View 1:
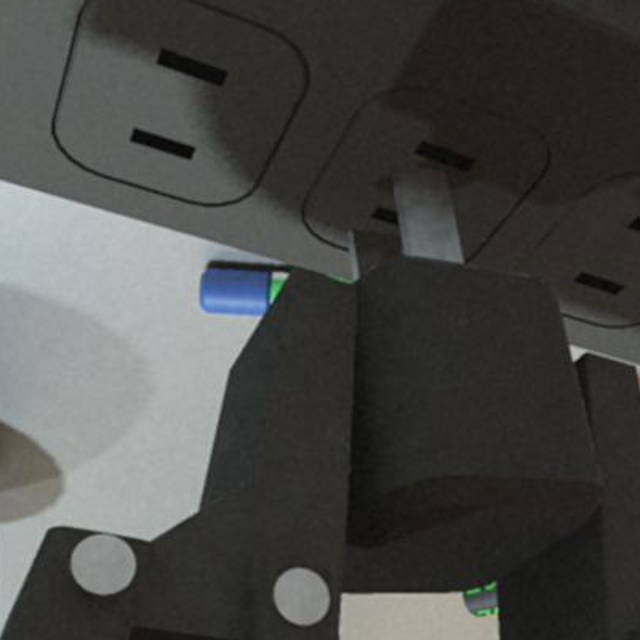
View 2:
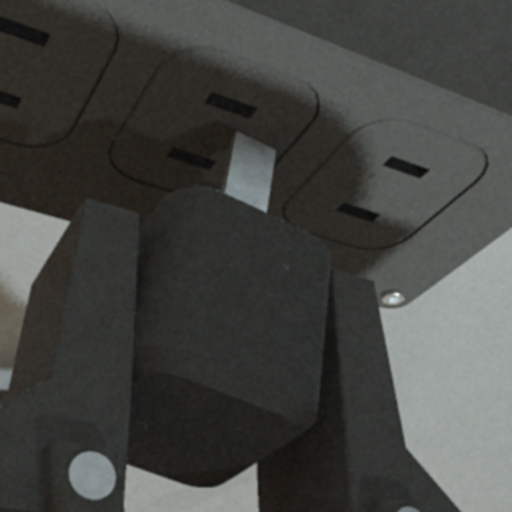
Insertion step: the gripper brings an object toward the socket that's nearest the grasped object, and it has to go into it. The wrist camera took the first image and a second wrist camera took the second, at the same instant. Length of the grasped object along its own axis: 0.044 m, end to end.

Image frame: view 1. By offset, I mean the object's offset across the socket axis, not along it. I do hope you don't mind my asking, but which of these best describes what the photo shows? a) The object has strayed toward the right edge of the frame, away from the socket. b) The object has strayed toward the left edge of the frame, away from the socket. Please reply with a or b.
b
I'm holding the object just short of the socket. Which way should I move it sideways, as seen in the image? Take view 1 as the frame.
Right.
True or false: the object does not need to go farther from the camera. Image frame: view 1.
False
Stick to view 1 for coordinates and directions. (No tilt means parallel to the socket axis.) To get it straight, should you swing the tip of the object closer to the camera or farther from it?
farther
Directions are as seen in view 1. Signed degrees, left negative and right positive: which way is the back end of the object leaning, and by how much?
+9°
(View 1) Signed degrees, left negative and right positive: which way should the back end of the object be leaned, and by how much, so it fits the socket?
-9°
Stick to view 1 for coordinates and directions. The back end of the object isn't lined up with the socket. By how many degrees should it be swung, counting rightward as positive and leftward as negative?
-9°
